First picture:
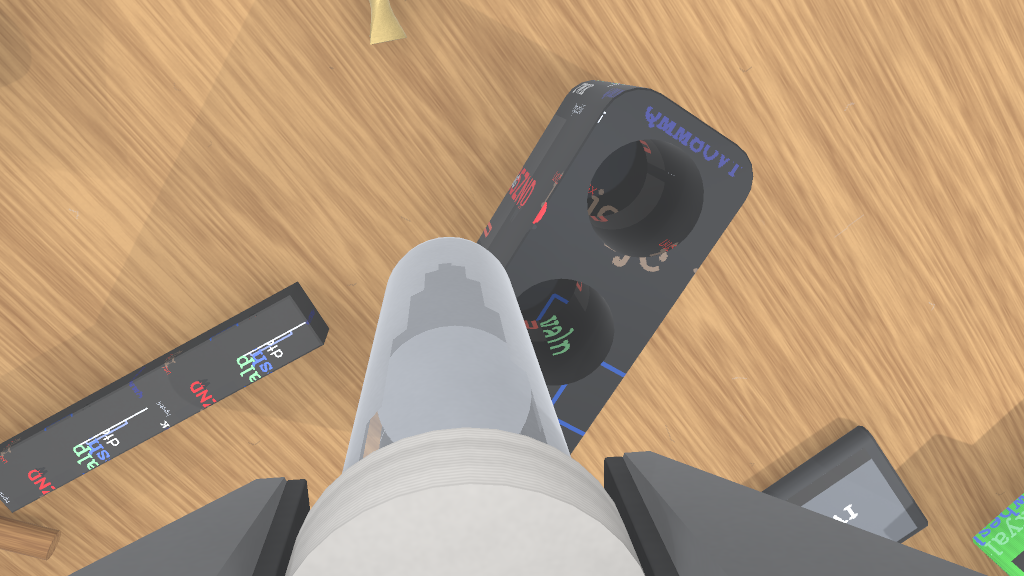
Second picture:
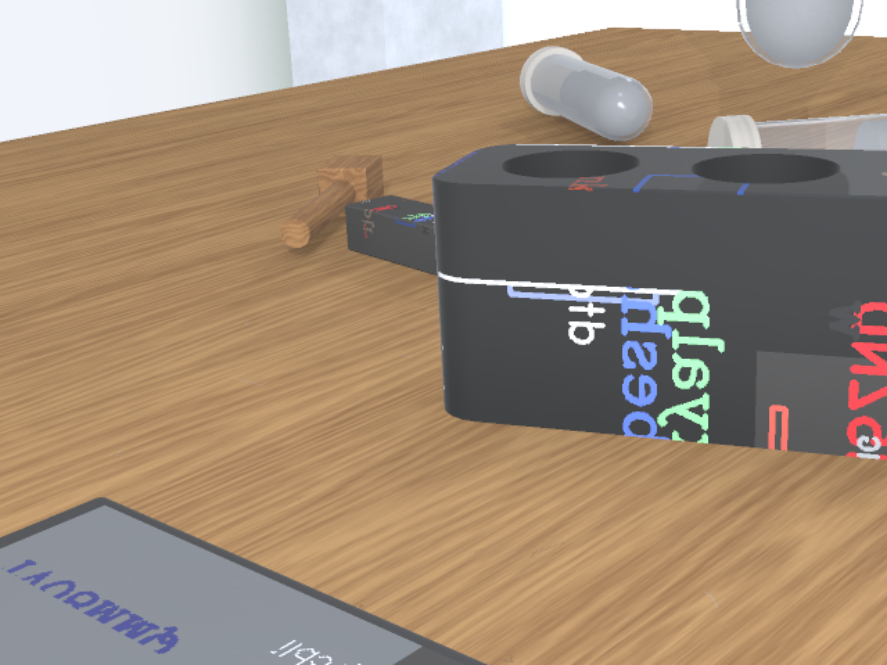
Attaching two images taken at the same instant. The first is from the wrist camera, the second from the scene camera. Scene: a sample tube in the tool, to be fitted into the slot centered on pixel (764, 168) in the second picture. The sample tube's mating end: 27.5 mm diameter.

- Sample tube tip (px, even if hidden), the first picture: (448, 283)
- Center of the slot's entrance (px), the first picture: (558, 333)
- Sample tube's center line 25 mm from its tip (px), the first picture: (450, 317)
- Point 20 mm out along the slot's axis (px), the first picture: (572, 363)
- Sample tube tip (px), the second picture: (796, 66)
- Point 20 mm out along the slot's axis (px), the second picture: (767, 70)
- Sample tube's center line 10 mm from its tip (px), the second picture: (798, 21)
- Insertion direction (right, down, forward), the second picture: [0.05, 0.95, 0.31]
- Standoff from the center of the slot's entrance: 15.9 mm
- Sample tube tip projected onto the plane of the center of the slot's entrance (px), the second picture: (794, 137)
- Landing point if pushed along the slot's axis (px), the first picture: (446, 264)
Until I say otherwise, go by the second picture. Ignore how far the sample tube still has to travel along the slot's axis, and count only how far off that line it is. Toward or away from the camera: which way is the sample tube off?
Away from the camera
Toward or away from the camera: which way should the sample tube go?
Toward the camera
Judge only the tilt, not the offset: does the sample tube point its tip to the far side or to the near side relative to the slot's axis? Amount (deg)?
1.2° to the near side
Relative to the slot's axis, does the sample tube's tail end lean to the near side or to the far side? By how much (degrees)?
1.2° to the far side
